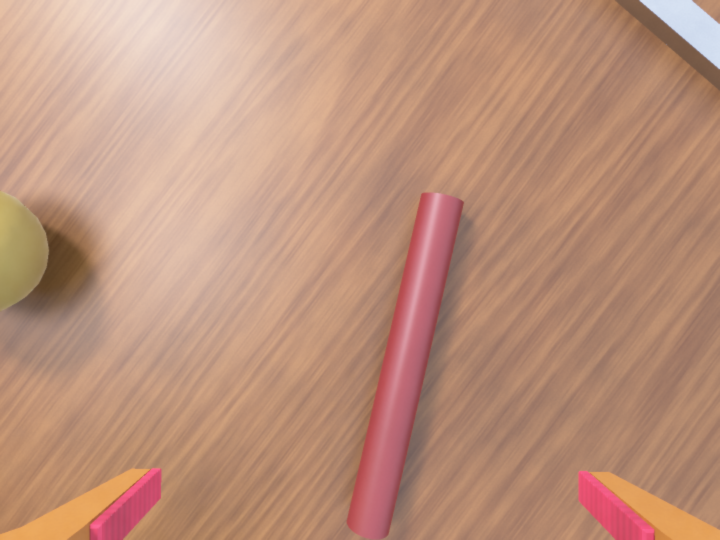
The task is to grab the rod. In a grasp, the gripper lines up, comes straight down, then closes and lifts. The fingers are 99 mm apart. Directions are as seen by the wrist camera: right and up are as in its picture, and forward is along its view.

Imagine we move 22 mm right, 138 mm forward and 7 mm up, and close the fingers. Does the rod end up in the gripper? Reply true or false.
false

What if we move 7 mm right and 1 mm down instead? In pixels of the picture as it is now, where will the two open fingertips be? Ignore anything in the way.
(190, 487) and (606, 490)

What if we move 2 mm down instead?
(162, 491) and (577, 494)

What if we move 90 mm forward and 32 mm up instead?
(251, 313) and (478, 314)
